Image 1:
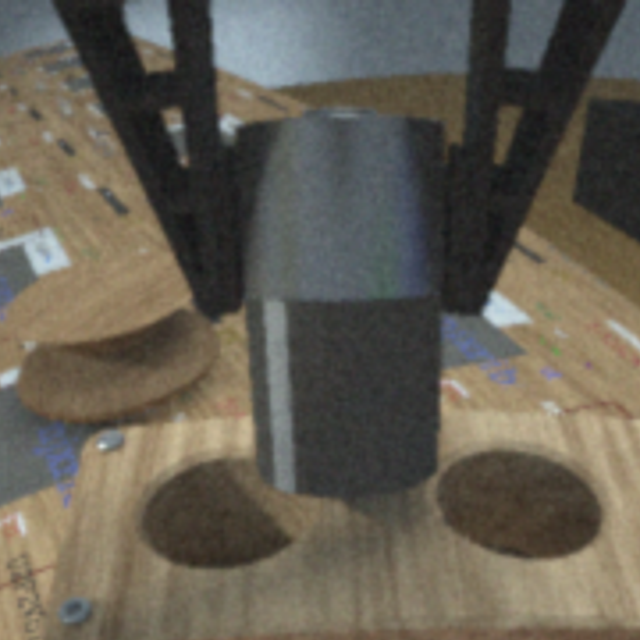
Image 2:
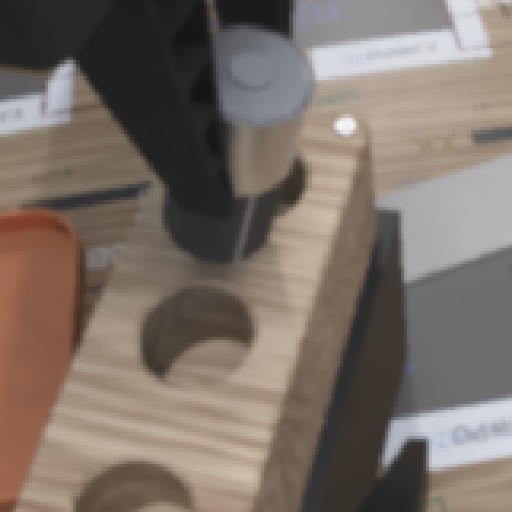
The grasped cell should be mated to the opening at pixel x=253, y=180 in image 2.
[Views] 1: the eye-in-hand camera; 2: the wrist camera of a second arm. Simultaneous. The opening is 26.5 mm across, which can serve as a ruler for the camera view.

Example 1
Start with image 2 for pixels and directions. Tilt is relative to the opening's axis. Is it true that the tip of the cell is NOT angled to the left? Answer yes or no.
no

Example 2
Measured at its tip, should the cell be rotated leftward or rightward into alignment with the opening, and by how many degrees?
Rightward, 16°

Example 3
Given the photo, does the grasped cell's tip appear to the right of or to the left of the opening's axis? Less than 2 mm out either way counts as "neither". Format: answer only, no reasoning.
left

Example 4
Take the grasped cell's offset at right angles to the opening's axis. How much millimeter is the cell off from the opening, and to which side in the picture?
10.5 mm to the left

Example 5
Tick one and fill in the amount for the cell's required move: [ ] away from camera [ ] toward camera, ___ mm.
Away from camera, 15.1 mm

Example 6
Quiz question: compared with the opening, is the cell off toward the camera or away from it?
Toward it

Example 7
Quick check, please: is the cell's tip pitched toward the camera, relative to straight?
No
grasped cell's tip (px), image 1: (347, 466)
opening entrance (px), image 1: (226, 502)
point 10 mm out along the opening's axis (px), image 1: (219, 452)
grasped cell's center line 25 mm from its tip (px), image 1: (343, 298)
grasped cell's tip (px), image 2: (217, 216)
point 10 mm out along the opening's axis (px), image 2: (247, 152)
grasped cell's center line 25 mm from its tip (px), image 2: (232, 151)
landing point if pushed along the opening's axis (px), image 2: (223, 236)
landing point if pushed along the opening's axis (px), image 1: (348, 504)
